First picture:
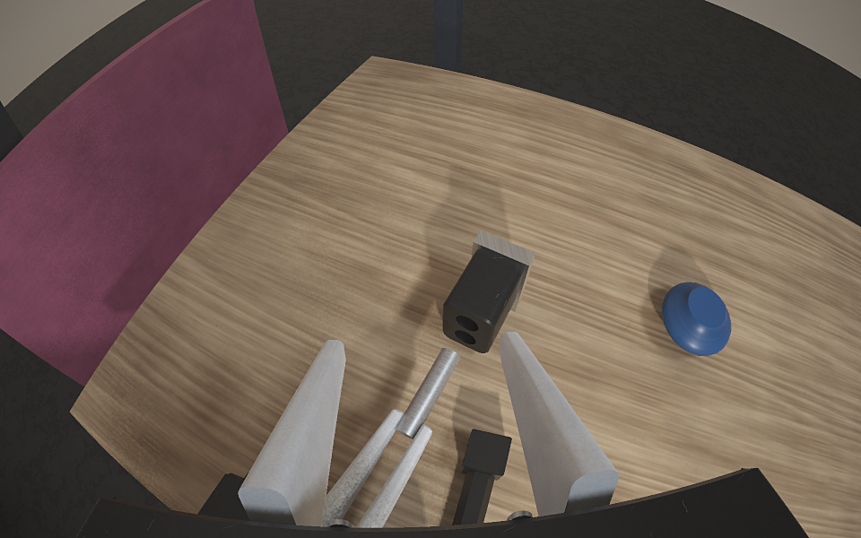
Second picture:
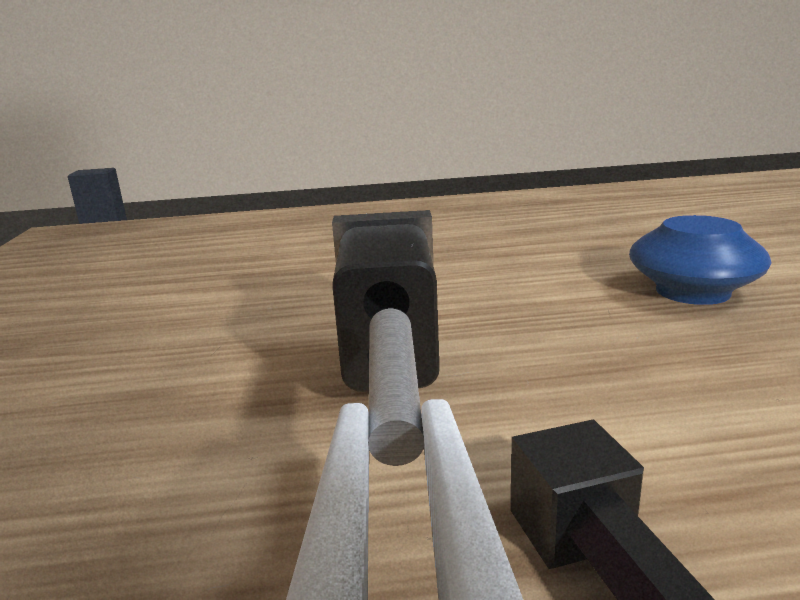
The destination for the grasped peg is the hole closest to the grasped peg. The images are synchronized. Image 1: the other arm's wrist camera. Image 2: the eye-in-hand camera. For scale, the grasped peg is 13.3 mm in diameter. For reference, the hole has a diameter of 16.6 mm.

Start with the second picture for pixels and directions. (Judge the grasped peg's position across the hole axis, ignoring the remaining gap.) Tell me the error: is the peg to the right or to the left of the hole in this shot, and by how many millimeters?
To the right, 1.0 millimeters
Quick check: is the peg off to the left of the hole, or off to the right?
It's off to the right.
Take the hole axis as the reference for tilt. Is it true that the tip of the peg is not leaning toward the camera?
No
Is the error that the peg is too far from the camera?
No
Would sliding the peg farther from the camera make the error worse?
No
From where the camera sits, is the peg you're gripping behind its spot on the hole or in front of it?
In front
